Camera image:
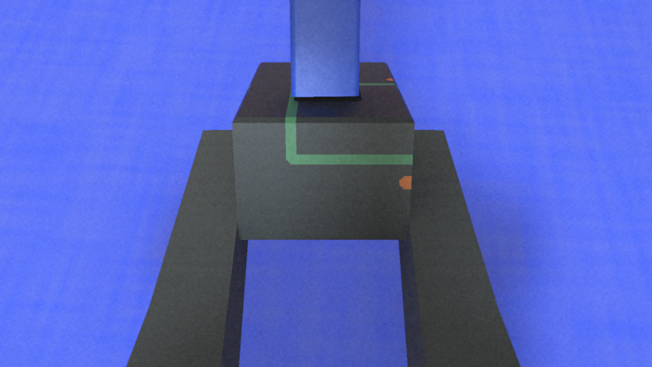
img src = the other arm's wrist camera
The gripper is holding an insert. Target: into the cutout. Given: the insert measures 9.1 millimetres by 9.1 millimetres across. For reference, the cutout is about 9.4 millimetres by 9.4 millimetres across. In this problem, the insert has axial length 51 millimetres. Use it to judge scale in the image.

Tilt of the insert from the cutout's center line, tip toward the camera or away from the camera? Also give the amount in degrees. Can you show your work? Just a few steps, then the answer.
Tip at (323, 90)
10 mm back along its center line: (323, 16)
If it were straight, that would be at (323, 17)
The difference has a component of 0.7 px away from the camera
At about 0.99 px/mm, that's 0.7 / 0.99 = 0.7 mm
Its tail end leans asin(0.7 / 10) = 4° that way, so its tip points toward the camera
Answer: 4 degrees toward

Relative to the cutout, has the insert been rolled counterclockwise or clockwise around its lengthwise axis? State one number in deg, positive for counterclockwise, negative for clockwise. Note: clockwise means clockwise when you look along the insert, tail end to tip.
+3

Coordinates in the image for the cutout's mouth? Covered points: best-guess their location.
(327, 93)

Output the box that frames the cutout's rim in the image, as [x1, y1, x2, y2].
[293, 85, 362, 101]

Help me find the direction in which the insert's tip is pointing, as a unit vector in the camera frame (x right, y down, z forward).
[0.00, 0.95, 0.31]

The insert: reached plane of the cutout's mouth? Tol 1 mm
yes

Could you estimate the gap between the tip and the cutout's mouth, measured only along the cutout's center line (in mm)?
0.7

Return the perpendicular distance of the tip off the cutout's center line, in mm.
1.4
